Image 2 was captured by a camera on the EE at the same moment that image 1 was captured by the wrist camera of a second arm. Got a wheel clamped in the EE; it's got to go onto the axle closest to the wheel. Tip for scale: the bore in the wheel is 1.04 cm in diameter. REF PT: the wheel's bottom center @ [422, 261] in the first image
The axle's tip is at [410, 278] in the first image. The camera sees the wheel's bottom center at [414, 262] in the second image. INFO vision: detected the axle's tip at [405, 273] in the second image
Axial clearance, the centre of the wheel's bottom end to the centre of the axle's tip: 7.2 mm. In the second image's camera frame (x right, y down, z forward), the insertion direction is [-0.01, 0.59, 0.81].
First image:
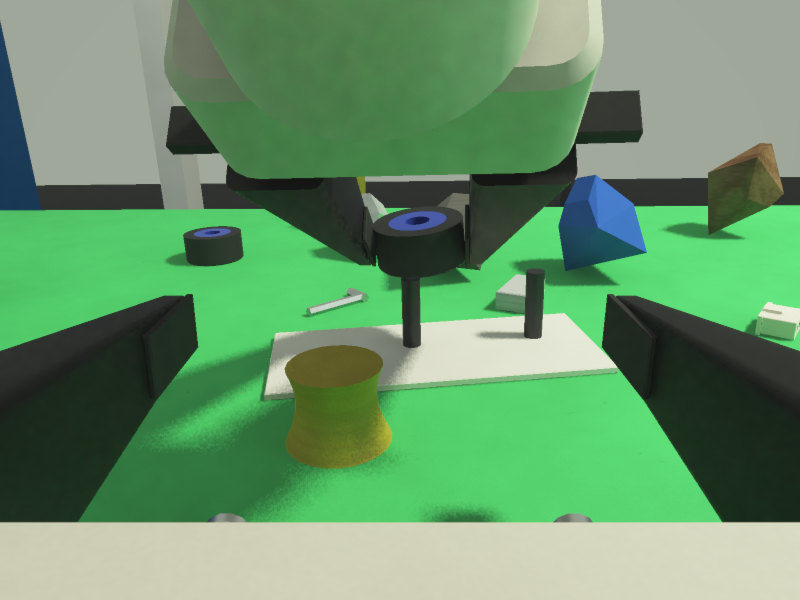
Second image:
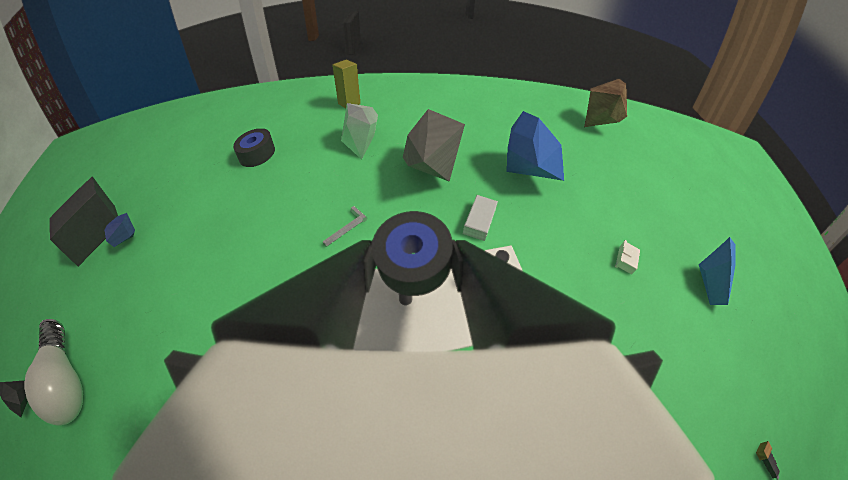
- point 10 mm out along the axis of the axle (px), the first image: [409, 256]
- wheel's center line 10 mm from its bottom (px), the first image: [419, 239]
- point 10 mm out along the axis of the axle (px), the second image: [404, 263]
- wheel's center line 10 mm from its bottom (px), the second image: [413, 252]
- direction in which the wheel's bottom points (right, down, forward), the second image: [0.08, 0.50, 0.86]
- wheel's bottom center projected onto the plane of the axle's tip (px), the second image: [414, 269]
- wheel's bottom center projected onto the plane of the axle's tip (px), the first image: [422, 277]
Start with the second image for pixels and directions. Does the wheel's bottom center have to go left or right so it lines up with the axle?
left
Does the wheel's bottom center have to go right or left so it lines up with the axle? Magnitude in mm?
5 mm left
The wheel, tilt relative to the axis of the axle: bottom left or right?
right
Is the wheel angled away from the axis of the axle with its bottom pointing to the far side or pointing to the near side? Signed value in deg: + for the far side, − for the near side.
+6
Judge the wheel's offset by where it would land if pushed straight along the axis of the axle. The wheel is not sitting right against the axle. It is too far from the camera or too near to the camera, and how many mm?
Too far from the camera, by 3 mm.
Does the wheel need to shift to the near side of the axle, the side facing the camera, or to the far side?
near
